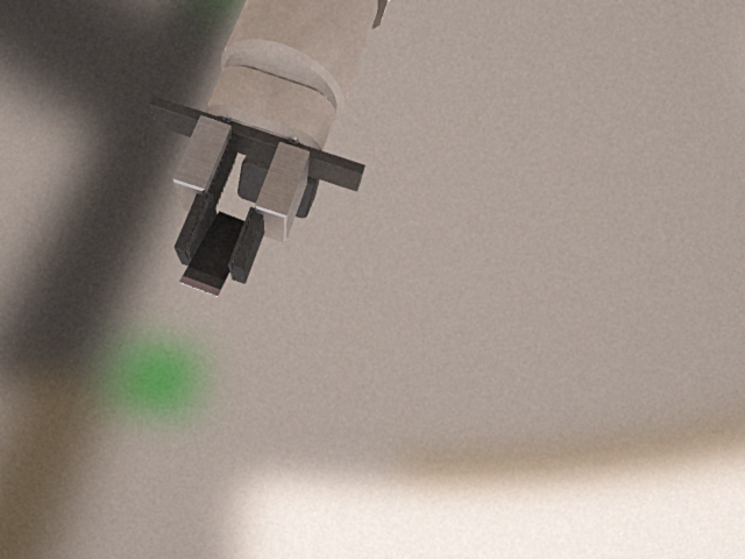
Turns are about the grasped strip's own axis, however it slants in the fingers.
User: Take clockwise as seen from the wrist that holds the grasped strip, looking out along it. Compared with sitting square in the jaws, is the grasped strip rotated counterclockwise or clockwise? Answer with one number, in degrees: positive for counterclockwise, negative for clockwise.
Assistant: 5.1
